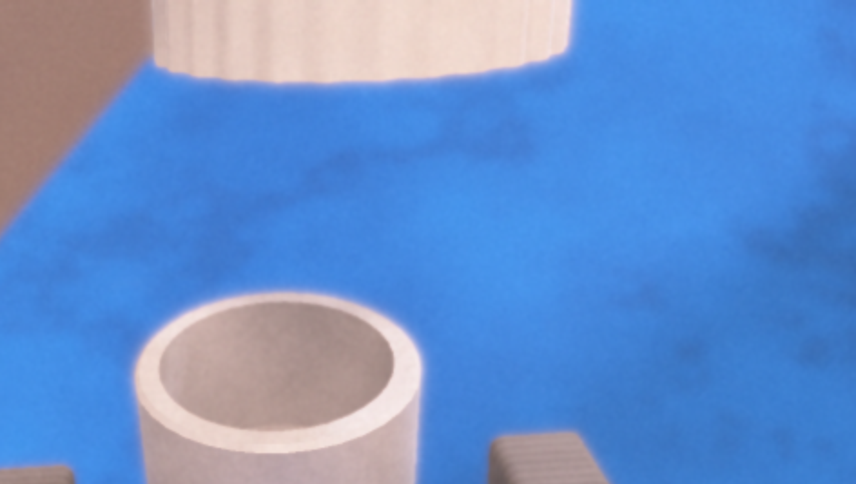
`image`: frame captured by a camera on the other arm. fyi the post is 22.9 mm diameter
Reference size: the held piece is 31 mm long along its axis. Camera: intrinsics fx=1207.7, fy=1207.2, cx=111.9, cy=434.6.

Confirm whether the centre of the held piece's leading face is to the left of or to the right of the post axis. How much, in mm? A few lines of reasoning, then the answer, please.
Leading end at (354, 50), post at (274, 361)
Gap along the axis ≈ 23.4 mm
Pushed straight on, it lands at (350, 329)
Its miss has a component of 76.2 px to the right
Scale that way ≈ 12.44 px/mm
Offset = 76.2 / 12.44 = 6.1 mm
Answer: Right, 6.1 mm

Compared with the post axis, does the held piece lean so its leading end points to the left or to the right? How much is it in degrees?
Left, 1°

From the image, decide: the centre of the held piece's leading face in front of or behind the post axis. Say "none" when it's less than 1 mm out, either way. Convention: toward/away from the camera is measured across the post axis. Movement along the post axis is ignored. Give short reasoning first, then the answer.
Leading end at (354, 50), post at (274, 361)
Gap along the axis ≈ 23.4 mm
Pushed straight on, it lands at (350, 329)
Its miss has a component of 29.8 px away from the viewer
Scale that way ≈ 6.67 px/mm
Offset = 29.8 / 6.67 = 4.5 mm
Answer: Behind

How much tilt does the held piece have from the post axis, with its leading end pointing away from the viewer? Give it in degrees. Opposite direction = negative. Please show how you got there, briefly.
If it were straight, the held piece would be seen about 70° from end-on
It's seen about 83° from end-on
Its tail end leans 83 - 70 = 13° away from the viewer, so its leading end points toward the viewer
Answer: -13

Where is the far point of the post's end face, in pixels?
(277, 292)

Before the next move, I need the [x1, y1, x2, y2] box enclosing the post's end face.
[140, 292, 415, 444]

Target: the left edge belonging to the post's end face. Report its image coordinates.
(139, 364)

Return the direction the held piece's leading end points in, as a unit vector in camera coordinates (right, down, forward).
[0.06, 0.91, 0.42]

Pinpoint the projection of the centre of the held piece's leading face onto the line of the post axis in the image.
(265, 78)
